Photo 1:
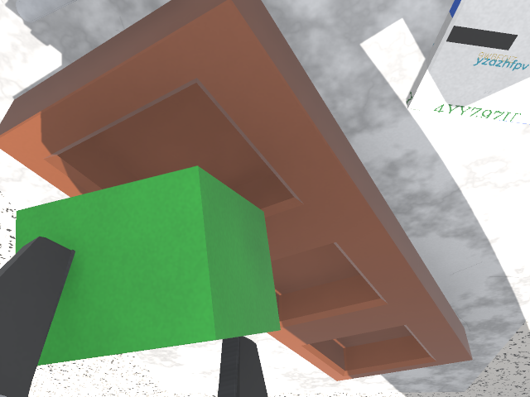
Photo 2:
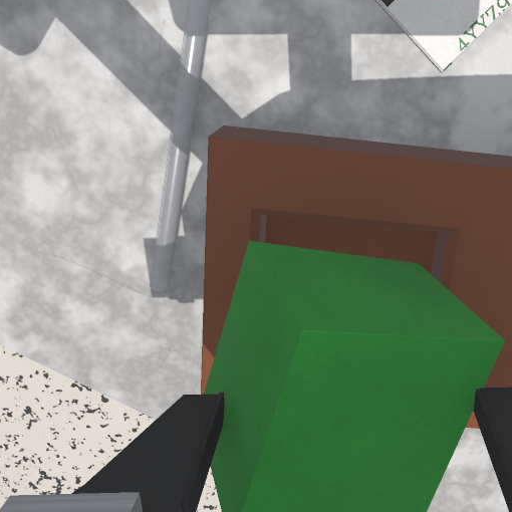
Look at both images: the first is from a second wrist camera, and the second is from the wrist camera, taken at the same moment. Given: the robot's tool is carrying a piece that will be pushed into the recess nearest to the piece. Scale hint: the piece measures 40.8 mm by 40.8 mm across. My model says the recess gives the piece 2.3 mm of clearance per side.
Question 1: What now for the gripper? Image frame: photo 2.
Tilt the piece's tail end 23.8 degrees left and 5.4 degrees toward the camera, pivoting on its leading end. Roll it 12.5 degrees counterclockwise, as seen from its tail end. Move the piece 0.0076 m right and 0.0022 m away from the camera. Then guide it straight in.

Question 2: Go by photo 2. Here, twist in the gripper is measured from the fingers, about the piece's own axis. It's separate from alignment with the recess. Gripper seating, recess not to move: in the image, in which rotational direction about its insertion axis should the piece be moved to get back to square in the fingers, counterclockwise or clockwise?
Counterclockwise

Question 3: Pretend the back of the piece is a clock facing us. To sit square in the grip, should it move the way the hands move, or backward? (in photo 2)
It should move backward, 21.1°.

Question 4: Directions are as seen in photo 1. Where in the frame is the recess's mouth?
[180, 182]

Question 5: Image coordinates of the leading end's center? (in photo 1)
[156, 210]

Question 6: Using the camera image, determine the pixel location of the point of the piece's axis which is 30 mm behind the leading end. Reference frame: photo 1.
[165, 343]

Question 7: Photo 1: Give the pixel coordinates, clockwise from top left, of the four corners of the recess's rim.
[54, 160], [195, 88], [294, 202], [170, 245]

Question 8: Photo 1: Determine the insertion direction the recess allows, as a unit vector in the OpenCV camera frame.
[0.02, -0.78, 0.63]

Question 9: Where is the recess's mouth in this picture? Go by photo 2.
[345, 312]

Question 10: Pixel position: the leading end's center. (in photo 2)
[312, 335]

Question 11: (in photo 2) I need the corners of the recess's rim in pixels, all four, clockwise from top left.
[259, 216], [450, 235], [422, 396], [249, 382]

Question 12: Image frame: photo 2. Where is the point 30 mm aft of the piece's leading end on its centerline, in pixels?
[373, 434]

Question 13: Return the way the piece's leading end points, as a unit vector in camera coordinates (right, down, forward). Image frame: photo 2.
[-0.41, -0.38, 0.83]

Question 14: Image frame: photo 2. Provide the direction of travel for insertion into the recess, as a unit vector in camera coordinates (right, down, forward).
[-0.02, -0.30, 0.95]

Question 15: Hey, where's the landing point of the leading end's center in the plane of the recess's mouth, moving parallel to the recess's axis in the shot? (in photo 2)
[315, 302]

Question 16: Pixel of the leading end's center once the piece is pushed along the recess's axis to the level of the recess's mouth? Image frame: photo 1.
[166, 163]
